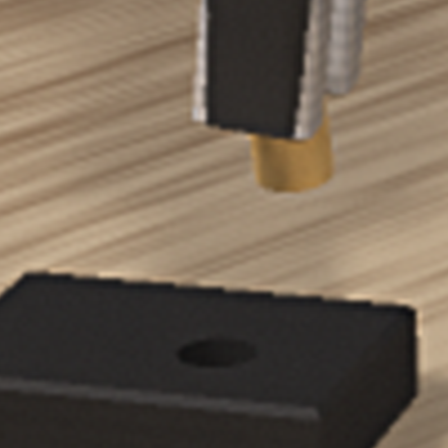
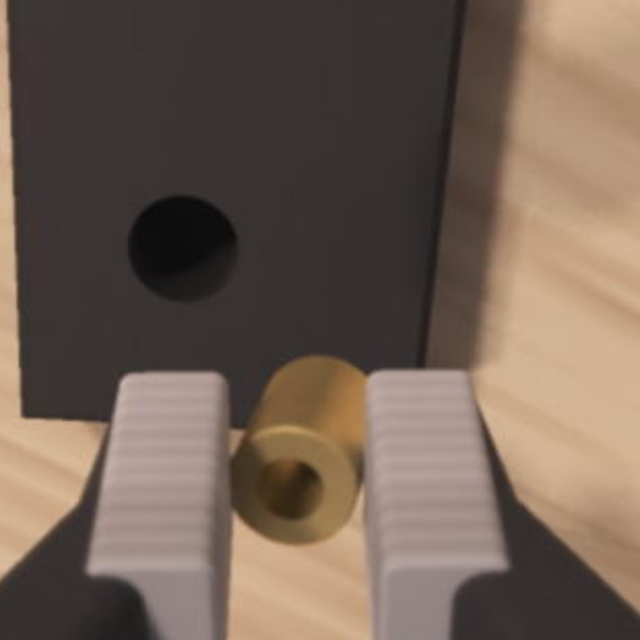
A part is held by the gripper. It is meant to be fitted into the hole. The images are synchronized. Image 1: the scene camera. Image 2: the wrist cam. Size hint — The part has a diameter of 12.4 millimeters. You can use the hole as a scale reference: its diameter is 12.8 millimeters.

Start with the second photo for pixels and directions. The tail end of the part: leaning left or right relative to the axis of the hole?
left

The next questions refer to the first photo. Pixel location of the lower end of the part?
(294, 173)

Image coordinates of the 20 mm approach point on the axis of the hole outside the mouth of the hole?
(211, 228)

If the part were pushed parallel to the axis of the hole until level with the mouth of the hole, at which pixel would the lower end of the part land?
(300, 322)

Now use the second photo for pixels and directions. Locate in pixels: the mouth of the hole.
(183, 249)

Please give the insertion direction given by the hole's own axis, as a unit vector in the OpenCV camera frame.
[-0.01, -0.49, 0.87]

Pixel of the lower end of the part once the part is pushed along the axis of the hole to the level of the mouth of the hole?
(317, 324)

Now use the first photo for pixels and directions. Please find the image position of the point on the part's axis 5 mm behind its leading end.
(291, 144)

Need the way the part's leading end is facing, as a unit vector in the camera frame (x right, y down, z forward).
[0.09, 0.78, 0.62]

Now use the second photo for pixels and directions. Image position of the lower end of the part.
(321, 412)

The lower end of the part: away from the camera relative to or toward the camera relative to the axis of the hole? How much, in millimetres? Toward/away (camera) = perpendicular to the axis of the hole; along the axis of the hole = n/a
away, 7.9 mm

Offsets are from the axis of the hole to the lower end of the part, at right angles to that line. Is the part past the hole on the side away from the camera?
Yes

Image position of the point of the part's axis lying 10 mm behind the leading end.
(305, 452)

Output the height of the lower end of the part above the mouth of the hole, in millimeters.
24.2 mm

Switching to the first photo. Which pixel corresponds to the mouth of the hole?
(217, 353)

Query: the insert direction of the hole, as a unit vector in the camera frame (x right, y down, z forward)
[0.01, 0.87, 0.49]

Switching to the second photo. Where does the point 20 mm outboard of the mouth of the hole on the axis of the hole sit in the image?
(170, 314)
